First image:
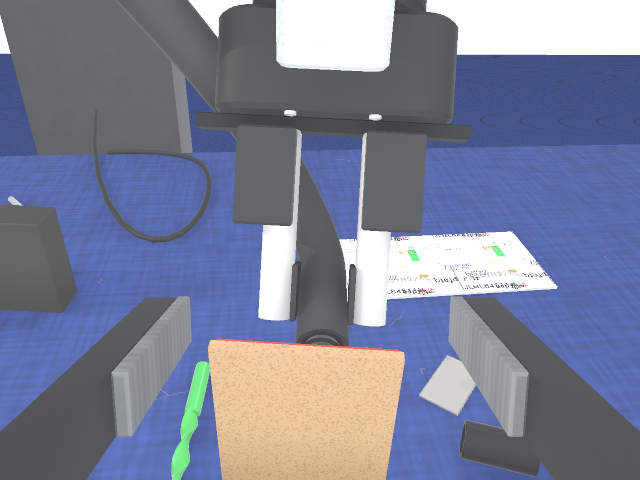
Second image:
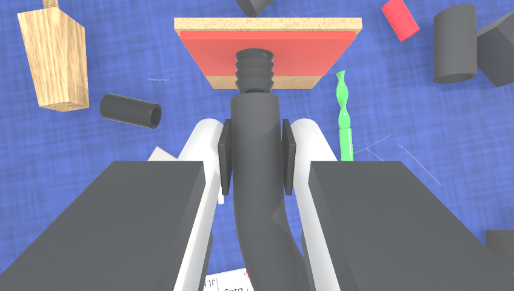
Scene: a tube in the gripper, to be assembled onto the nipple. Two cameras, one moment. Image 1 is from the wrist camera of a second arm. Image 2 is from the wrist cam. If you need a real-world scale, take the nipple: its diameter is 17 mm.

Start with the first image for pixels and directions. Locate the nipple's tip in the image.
x=322, y=347

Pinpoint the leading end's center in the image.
x=322, y=347

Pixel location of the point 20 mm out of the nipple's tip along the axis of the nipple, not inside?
x=324, y=314

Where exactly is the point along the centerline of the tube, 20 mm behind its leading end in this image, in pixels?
x=322, y=311

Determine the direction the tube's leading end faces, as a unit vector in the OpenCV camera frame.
[-0.01, 0.60, -0.80]

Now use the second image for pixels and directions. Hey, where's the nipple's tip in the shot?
x=254, y=92

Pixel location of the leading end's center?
x=254, y=100

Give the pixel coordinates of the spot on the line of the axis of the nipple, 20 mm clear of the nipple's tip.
x=254, y=138

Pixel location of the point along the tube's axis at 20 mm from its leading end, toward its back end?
x=256, y=145

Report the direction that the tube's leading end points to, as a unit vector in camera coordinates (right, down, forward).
[-0.04, -0.99, 0.12]

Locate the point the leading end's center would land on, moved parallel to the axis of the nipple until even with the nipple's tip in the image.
x=254, y=93

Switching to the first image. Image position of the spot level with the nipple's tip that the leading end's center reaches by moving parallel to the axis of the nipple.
x=321, y=352

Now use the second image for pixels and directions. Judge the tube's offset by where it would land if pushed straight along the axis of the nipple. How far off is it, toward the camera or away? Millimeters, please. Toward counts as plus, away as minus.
-2.7 mm

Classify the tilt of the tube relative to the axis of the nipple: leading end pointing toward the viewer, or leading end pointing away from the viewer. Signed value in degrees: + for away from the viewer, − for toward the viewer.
4

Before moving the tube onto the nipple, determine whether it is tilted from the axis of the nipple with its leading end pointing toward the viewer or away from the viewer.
Away

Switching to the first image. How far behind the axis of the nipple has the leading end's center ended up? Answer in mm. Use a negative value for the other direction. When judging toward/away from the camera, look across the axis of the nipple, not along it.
2.7

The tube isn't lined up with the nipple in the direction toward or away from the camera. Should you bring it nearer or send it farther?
Nearer
